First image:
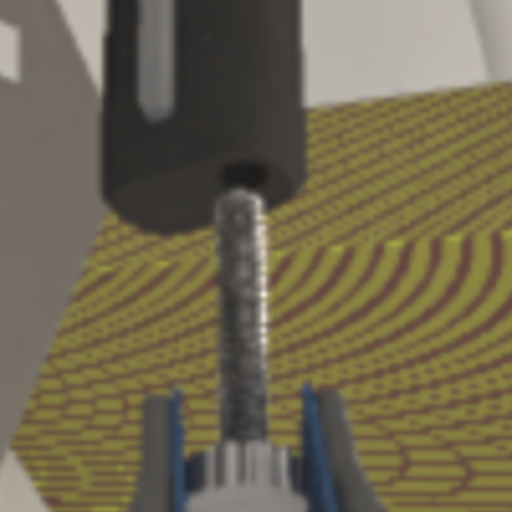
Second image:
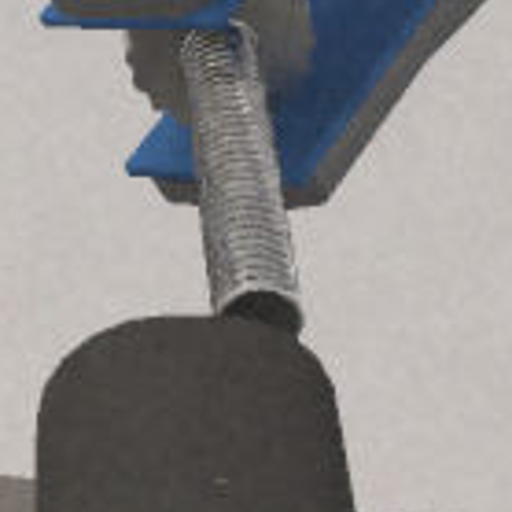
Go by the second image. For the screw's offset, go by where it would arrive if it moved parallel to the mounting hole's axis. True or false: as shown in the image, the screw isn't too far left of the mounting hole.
True
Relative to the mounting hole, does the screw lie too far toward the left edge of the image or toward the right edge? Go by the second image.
It lies too far toward the right edge.
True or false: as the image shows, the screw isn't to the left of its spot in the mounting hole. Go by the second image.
True
